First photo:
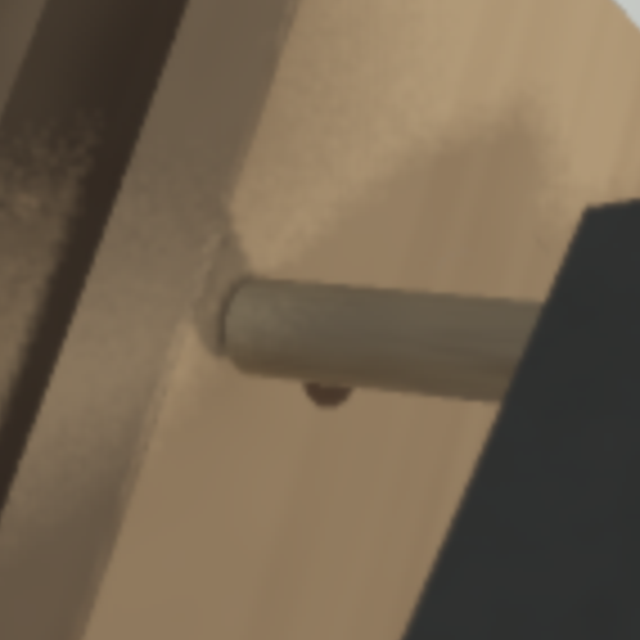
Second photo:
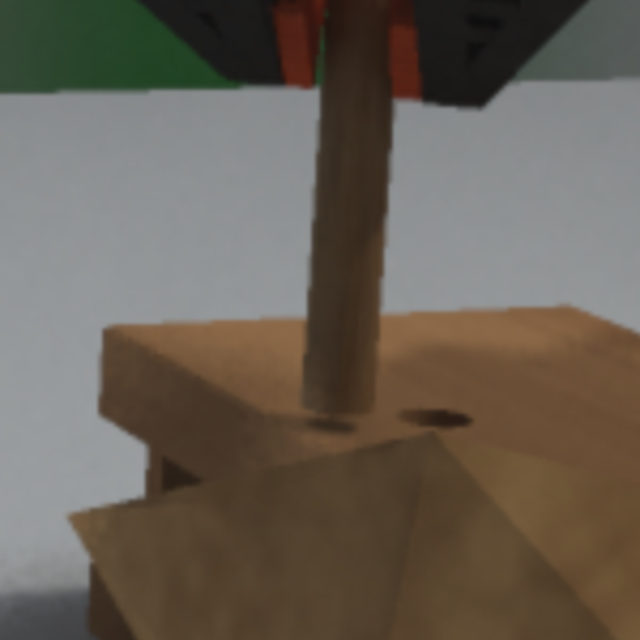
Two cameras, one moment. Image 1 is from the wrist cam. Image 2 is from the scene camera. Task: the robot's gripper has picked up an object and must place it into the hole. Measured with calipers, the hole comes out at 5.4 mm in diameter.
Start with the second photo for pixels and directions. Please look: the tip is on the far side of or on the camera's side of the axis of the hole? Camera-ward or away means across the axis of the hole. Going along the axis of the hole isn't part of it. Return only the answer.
Camera's side
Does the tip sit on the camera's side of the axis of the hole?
Yes
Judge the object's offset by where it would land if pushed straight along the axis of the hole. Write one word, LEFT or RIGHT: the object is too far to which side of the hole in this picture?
LEFT
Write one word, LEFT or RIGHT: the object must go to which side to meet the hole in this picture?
RIGHT
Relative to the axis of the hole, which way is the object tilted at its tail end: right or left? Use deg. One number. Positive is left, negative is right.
0
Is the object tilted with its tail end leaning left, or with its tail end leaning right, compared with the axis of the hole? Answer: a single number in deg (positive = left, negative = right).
0
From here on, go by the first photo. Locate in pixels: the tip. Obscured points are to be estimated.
[258, 327]
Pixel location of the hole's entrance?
[332, 359]
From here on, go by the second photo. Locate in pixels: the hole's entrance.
[434, 418]
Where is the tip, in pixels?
[337, 407]
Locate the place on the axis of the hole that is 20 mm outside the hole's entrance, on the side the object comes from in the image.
[454, 140]
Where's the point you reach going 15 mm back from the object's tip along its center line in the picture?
[351, 196]
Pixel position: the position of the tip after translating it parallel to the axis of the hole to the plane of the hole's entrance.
[336, 427]
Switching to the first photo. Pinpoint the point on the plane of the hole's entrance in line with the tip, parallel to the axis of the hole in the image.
[236, 325]
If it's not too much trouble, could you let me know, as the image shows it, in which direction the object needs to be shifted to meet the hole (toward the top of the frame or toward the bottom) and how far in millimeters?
Toward the bottom of the frame, 1 mm
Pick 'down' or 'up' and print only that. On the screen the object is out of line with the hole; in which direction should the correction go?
down
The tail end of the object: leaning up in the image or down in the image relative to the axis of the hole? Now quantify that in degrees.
0°
